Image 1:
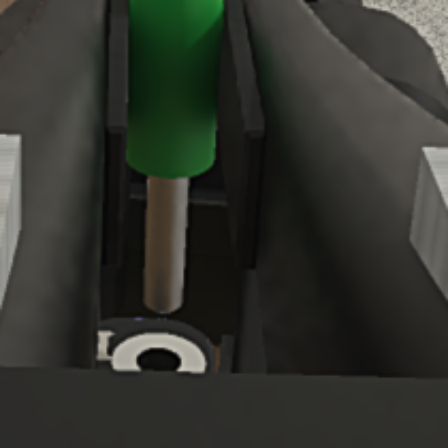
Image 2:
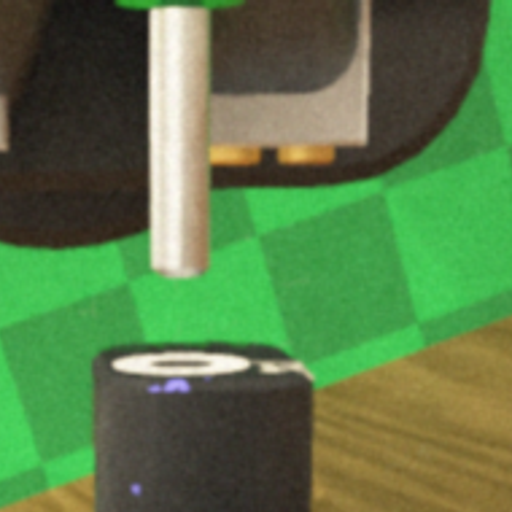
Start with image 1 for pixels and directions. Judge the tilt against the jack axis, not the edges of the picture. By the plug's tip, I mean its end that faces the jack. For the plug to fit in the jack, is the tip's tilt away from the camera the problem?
Yes
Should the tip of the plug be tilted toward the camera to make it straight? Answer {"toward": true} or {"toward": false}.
{"toward": true}
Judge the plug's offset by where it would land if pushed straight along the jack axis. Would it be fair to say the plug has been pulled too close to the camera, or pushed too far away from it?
pushed
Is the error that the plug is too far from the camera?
Yes
